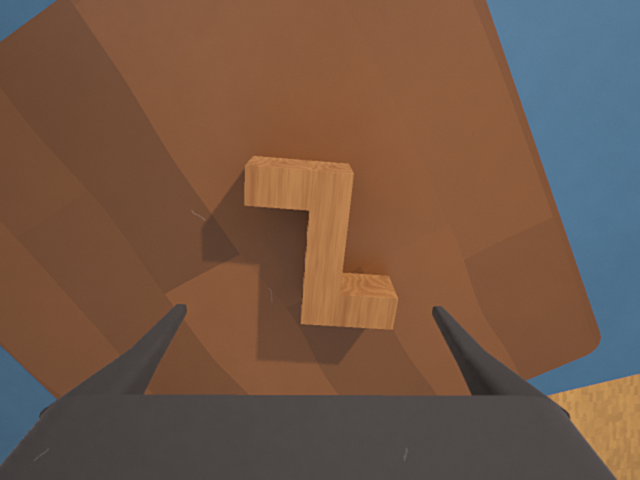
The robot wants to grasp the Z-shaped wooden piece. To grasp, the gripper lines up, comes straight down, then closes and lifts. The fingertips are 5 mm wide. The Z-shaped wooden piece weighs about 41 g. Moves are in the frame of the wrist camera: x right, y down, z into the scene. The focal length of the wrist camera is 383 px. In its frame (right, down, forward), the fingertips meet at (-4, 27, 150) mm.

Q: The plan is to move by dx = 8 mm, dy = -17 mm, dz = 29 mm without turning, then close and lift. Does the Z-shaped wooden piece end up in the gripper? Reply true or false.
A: false

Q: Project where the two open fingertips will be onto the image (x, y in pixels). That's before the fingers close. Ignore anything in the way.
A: (225, 260) and (431, 262)

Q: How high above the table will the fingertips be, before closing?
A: 34 mm
